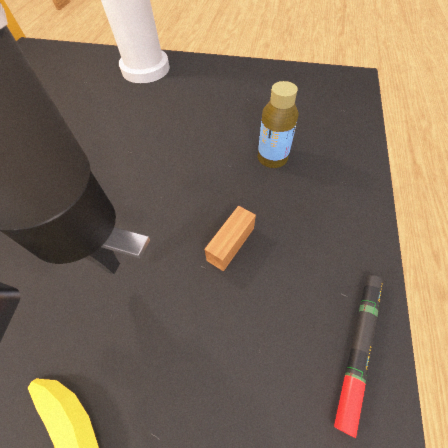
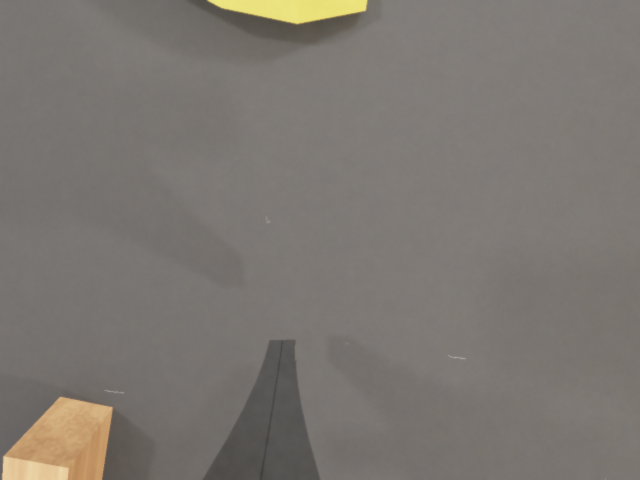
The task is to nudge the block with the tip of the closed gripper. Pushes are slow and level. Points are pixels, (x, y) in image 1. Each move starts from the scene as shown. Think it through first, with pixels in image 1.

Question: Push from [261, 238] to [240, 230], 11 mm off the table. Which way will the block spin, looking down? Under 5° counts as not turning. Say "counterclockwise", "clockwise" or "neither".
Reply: Center of mass: [231, 238]
Looking along the push, its line passes 15 mm right of the center of mass.
Pushing on the right turns it counterclockwise.
Answer: counterclockwise

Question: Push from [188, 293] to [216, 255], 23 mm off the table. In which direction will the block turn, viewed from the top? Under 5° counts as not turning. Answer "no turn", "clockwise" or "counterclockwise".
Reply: Center of mass: [231, 238]
The line of the push goes through the center of mass.
That leaves almost no lever to turn it.
Answer: no turn

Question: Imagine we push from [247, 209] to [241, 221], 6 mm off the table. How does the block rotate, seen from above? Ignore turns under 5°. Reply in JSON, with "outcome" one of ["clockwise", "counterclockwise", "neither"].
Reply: Center of mass: [231, 238]
The line of the push goes through the center of mass.
That leaves almost no lever to turn it.
Answer: {"outcome": "neither"}
